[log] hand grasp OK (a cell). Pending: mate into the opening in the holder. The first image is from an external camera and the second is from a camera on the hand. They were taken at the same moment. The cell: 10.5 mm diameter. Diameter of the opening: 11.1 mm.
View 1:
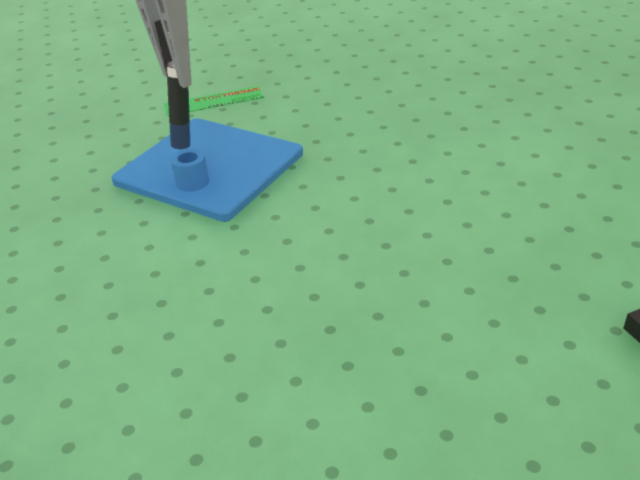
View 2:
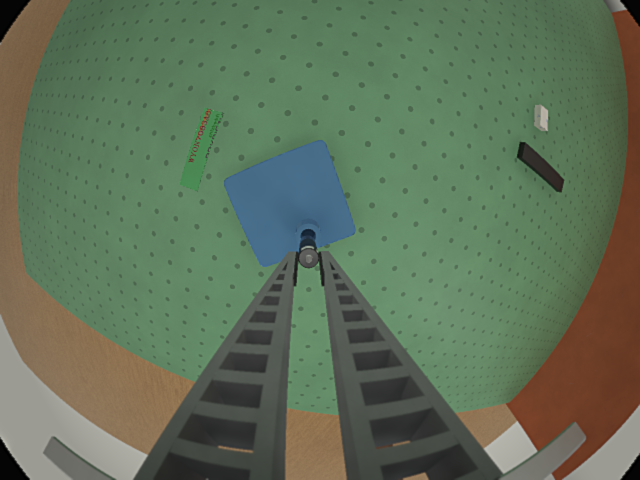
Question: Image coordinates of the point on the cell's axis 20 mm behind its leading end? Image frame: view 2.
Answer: (308, 248)
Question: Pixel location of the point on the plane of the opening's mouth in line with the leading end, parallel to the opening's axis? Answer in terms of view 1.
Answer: (183, 158)
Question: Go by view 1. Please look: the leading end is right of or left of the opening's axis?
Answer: left
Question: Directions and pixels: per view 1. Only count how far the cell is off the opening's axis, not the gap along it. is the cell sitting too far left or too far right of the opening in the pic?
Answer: too far left
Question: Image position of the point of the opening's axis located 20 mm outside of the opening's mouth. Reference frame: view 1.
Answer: (180, 124)
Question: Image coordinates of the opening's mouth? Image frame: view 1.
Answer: (187, 157)
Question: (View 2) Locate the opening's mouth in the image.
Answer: (308, 236)
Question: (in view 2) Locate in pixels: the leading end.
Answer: (307, 243)
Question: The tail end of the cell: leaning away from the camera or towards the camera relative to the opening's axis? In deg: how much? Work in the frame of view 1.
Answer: away, 3.2°
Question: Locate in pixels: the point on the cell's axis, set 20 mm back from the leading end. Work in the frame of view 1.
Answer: (179, 109)
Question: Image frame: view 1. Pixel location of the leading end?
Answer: (180, 145)
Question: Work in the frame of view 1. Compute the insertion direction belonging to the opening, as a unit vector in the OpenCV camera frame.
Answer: [0.06, 0.79, 0.61]
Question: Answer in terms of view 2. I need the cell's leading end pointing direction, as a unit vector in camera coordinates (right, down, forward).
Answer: [-0.09, -0.16, 0.98]
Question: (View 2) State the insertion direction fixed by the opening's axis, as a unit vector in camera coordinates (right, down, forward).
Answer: [-0.08, -0.31, 0.95]
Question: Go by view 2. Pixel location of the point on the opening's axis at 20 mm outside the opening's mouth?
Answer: (308, 245)
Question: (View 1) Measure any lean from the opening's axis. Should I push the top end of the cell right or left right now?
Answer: Left
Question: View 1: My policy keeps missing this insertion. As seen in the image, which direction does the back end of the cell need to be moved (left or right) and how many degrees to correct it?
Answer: Left, 8.2 degrees
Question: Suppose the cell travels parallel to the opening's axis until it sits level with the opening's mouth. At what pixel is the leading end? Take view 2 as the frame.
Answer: (307, 239)
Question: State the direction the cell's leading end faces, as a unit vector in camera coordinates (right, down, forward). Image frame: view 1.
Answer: [-0.07, 0.84, 0.54]
